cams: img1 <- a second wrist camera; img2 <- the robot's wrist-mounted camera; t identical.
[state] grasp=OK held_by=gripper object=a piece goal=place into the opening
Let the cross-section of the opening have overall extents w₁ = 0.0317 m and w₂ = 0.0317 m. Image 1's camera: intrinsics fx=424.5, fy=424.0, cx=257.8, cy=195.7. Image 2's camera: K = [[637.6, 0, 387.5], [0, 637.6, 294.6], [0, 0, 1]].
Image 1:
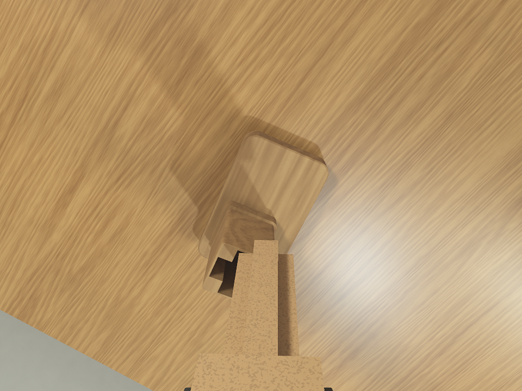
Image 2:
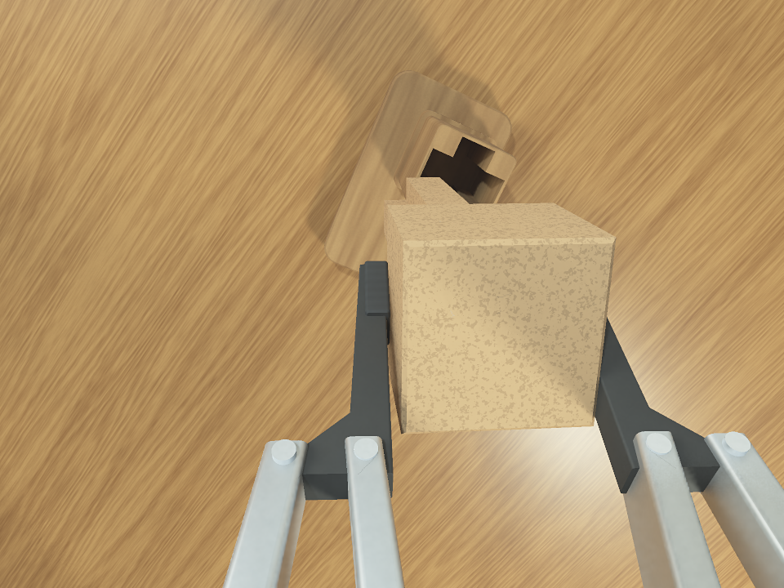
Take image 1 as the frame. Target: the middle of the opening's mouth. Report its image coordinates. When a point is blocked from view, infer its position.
(238, 276)
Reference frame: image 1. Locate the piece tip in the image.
(266, 262)
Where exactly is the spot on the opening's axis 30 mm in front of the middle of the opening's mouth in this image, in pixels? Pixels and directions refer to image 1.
(235, 308)
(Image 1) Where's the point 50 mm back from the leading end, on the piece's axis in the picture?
(263, 322)
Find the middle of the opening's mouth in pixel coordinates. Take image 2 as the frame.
(461, 181)
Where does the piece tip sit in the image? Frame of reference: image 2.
(421, 215)
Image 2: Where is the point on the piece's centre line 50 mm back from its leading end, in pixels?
(442, 246)
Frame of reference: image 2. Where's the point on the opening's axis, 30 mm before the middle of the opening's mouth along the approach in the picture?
(474, 195)
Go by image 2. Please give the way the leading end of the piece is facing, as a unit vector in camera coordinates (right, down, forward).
[-0.08, -0.32, 0.95]
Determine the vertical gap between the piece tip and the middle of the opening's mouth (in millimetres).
4.9 mm
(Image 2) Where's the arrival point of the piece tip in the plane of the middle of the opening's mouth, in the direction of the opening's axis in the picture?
(420, 212)
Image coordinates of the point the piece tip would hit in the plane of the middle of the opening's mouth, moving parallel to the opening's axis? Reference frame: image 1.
(266, 257)
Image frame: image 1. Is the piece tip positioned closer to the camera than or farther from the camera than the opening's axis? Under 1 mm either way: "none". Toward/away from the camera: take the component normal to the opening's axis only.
closer
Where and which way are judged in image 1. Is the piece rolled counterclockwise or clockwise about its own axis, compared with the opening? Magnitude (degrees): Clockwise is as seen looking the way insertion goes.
counterclockwise, 24 degrees
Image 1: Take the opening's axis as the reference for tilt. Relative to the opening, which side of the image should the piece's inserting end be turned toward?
Left
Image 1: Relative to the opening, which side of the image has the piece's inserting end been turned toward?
Right
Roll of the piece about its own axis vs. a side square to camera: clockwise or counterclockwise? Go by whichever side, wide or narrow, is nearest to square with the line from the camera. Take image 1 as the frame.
counterclockwise
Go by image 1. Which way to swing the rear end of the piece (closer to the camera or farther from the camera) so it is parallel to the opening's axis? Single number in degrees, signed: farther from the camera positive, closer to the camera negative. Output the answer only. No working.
-1
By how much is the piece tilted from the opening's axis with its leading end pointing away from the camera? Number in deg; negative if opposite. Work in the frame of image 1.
-1
